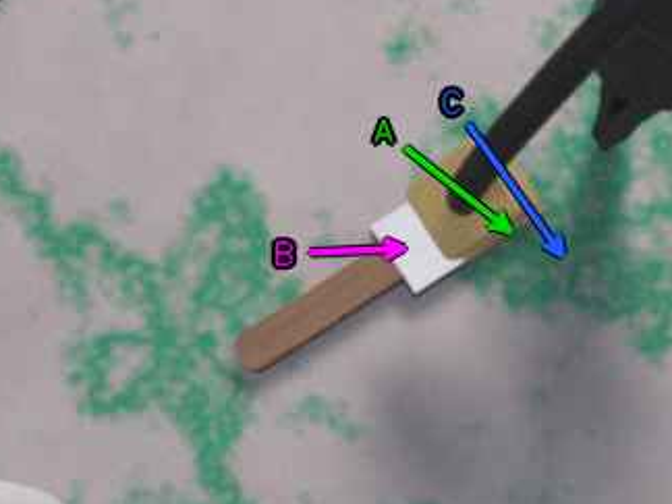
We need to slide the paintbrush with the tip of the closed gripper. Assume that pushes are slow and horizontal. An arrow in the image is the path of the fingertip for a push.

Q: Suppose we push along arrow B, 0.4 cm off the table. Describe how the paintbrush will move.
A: It slides along with almost no turn.
